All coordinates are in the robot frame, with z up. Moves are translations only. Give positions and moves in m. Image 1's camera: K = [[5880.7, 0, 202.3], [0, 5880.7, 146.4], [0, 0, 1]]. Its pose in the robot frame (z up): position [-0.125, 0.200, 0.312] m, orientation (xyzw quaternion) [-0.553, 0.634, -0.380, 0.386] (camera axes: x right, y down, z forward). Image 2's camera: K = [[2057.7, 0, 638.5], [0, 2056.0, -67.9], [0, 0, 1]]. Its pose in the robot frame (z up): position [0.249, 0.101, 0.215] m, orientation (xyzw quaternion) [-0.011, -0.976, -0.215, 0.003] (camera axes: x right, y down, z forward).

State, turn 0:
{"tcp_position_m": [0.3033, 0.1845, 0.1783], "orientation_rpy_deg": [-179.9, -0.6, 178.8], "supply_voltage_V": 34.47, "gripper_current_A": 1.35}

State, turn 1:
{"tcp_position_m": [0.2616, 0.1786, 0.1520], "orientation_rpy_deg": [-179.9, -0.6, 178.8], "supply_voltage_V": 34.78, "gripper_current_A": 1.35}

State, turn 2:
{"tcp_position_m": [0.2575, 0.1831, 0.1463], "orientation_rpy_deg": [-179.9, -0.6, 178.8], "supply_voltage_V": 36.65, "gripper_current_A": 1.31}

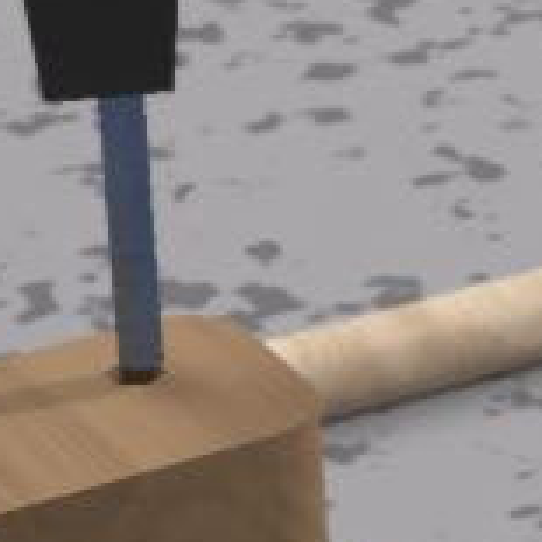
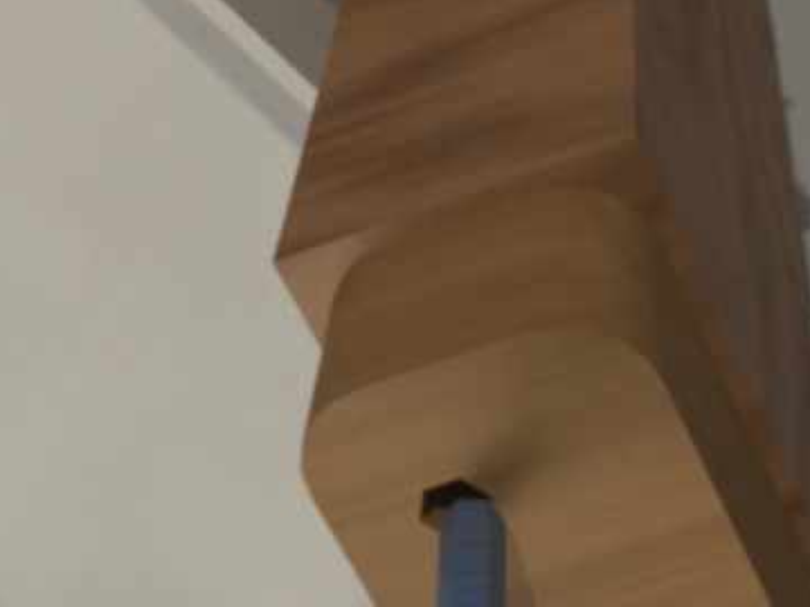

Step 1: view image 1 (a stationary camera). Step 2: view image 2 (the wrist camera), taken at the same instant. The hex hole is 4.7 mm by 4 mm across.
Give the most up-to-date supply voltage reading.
36.65 V
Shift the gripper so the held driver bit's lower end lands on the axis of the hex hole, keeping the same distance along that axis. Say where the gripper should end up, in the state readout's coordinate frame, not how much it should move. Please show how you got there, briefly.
Now at [0.2575, 0.1831, 0.1463]
Move by [0.0011, 0.0004, 0.0000]
x: 0.2575 + 0.0011 = 0.2586
y: 0.1831 + 0.0004 = 0.1835
z: 0.1463 + 0.0000 = 0.1463
Final answer: [0.2586, 0.1835, 0.1463]
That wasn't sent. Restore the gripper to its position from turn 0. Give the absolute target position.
[0.3033, 0.1845, 0.1783]
